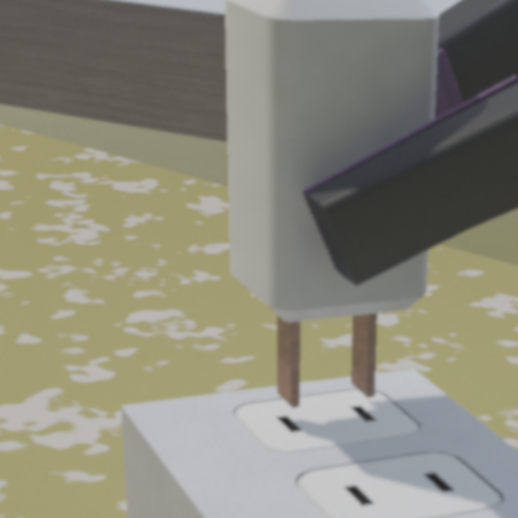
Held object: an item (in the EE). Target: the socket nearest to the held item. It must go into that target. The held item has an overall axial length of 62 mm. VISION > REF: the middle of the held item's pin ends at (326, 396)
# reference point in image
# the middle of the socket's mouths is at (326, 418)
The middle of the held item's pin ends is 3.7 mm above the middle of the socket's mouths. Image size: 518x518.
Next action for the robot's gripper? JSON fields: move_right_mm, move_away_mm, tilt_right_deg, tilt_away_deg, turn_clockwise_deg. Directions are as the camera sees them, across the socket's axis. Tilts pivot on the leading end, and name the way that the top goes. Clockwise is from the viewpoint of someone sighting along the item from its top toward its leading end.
{"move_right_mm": 0.2, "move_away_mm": -0.2, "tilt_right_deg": 0, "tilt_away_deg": 0, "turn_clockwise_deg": 0}
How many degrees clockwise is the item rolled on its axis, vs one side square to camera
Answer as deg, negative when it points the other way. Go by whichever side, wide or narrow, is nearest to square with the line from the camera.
-22
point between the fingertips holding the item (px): (289, 211)
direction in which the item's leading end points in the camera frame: [-0.06, 0.89, 0.45]
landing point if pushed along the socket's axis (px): (325, 418)
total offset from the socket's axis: 0.2 mm
